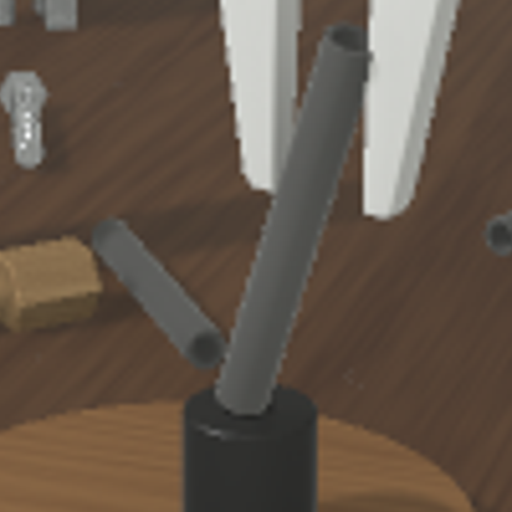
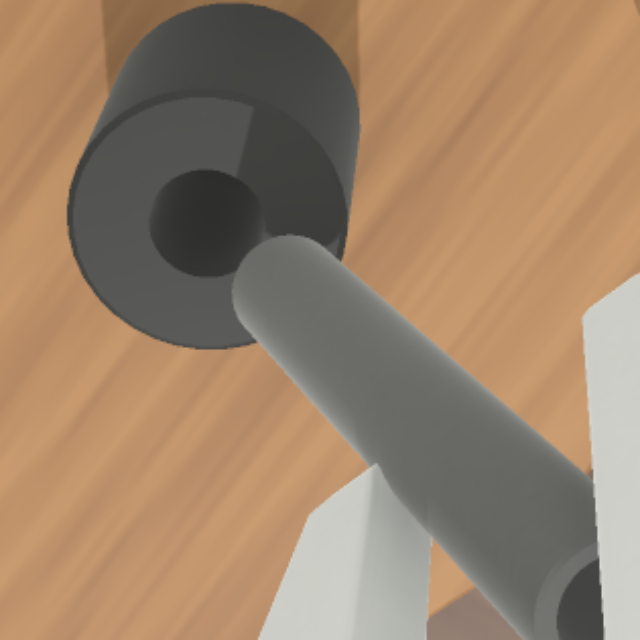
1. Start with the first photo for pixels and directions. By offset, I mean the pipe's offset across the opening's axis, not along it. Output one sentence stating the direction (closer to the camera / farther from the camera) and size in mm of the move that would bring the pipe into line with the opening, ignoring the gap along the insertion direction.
Move it 5.2 mm farther from the camera.
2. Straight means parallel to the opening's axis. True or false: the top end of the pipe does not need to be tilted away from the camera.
False
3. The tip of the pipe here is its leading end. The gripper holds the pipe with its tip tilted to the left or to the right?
The tip is tilted to the left.
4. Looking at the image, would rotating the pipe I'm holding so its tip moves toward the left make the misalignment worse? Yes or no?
Yes
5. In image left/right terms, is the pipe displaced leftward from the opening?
Yes
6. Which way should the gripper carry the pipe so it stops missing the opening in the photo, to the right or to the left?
It should carry it to the right.
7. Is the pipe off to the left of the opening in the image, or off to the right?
It's off to the left.
